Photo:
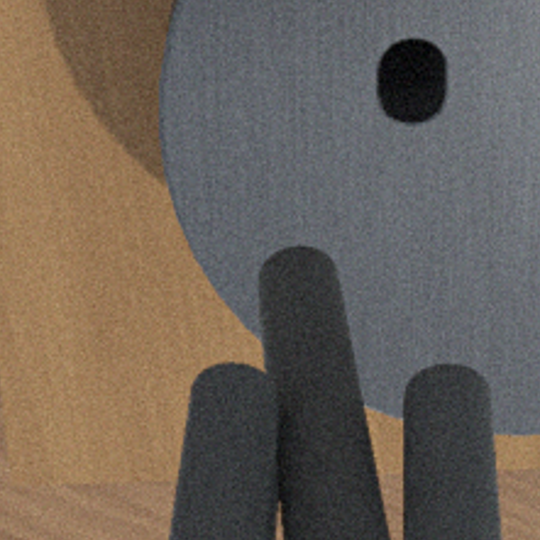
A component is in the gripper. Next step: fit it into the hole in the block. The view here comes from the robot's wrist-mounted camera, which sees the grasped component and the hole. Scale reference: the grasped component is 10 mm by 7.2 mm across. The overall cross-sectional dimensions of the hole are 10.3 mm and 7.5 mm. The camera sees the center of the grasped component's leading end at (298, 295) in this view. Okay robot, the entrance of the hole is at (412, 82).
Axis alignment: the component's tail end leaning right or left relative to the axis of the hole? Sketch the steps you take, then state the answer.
Tip at (298, 295)
30 mm back along its center line: (331, 509)
If it were straight, that would be at (302, 511)
The difference has a component of 28.4 px right
At about 13.86 px/mm, that's 28.4 / 13.86 = 2.0 mm
Its tail end leans asin(2.0 / 30) = 4° that way, so its tip points left
Final answer: Right
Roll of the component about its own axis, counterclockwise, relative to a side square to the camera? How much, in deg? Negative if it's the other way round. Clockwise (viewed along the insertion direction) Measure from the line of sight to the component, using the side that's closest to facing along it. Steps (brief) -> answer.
Across its tip, its midline runs from (257, 297) to (339, 292)
Square to the camera, that would run from (258, 301) to (338, 288)
So it's rolled about 6° clockwise
Final answer: -6
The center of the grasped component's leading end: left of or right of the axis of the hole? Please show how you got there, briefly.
Tip at (298, 295), hole at (412, 82)
Gap along the axis ≈ 43.4 mm
Pushed straight in, it lands at (294, 92)
Its miss has a component of 118.4 px left
Scale that way ≈ 9.0 px/mm
Offset = 118.4 / 9.0 = 13.2 mm
Final answer: Left
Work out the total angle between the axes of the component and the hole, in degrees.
4
